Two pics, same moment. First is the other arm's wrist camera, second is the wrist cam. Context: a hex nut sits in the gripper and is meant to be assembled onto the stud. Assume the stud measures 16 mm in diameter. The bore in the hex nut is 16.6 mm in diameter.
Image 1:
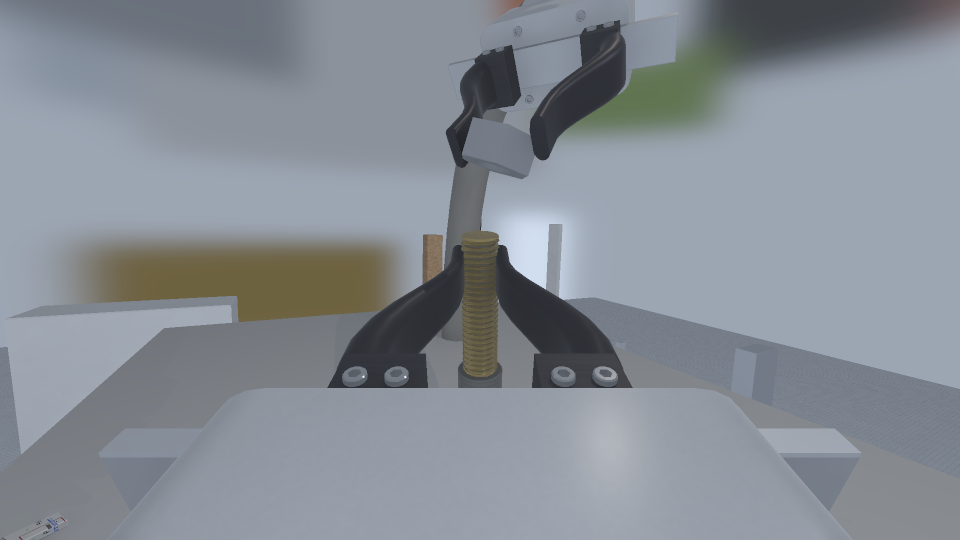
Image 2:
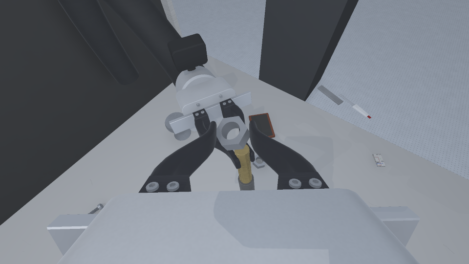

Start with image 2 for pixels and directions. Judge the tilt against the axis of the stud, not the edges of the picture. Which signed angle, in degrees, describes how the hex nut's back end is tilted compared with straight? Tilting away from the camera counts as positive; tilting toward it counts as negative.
-16°

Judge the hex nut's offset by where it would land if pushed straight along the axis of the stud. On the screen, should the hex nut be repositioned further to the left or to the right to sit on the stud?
It should be repositioned further to the right.

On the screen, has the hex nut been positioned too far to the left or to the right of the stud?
It has been positioned too far to the left.

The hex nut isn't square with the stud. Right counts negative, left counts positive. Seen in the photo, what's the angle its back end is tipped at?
13°

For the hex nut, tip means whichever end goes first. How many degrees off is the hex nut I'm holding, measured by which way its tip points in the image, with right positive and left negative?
13°

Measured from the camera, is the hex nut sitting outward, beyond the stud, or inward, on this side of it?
Inward

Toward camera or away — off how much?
5 mm toward the camera.

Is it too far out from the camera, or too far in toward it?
Too far in toward the camera, 5 mm.
